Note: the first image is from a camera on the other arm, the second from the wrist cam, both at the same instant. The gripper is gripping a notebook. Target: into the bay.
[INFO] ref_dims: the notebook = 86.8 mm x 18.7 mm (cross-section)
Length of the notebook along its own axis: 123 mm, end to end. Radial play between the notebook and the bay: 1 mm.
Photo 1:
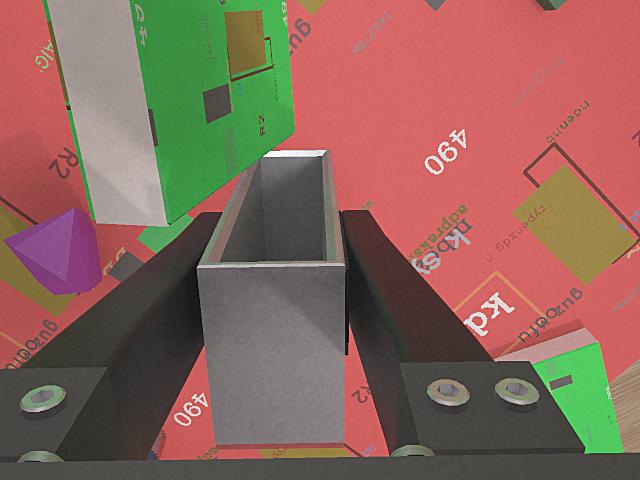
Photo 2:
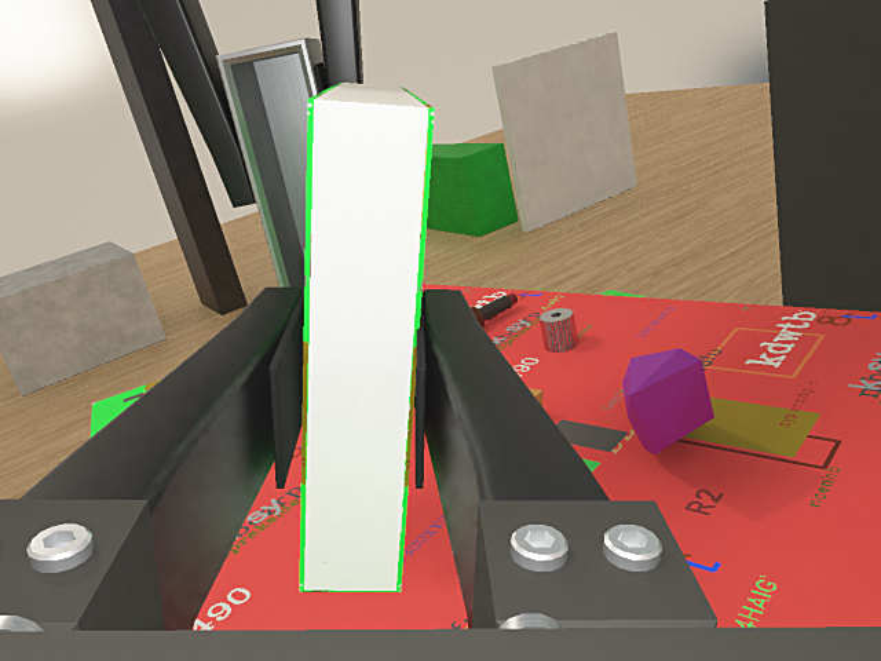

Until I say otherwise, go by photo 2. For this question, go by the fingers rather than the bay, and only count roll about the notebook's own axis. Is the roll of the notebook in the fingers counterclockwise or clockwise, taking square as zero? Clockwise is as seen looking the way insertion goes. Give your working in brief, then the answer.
Across its leading end, its midline runs from (338, 226) to (392, 229)
Square in the fingers, that would run from (338, 228) to (392, 228)
So it's rolled about 3° clockwise
=> Clockwise
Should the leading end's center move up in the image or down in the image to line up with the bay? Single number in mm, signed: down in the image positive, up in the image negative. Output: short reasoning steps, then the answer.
Leading end at (365, 228), bay at (300, 204)
Gap along the axis ≈ 3.2 mm
Pushed straight in, it lands at (366, 225)
Its miss has a component of 22.3 px down in the image
Scale that way ≈ 3.11 px/mm
Offset = 22.3 / 3.11 = 7.2 mm
=> -7.2
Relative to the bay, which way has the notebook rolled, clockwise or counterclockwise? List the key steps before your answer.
Across its leading end, its midline runs from (338, 226) to (392, 229)
Matched to the bay, that would run from (339, 233) to (391, 222)
So it's rolled about 15° clockwise
=> Clockwise
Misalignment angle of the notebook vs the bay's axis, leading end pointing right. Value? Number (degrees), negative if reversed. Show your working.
Leading end at (365, 228)
50 mm back along its center line: (364, 267)
If it were straight, that would be at (357, 271)
The difference has a component of 7.2 px right
At about 3.93 px/mm, that's 7.2 / 3.93 = 1.8 mm
Its tail end leans asin(1.8 / 50) = 2° that way, so its leading end points left
=> -2
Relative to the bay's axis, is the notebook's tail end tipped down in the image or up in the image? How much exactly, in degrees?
1° up
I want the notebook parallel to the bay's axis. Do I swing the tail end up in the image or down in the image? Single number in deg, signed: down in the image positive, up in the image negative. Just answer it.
1
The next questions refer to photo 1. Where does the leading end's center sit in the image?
(217, 168)
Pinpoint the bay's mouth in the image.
(284, 189)
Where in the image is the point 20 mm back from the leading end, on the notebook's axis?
(208, 94)
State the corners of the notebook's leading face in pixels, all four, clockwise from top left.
(97, 222), (246, 134), (292, 134), (169, 225)
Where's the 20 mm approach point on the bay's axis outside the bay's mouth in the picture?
(281, 112)
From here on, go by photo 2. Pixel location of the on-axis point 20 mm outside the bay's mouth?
(291, 217)
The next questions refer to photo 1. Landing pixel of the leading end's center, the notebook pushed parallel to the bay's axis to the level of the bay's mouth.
(218, 179)
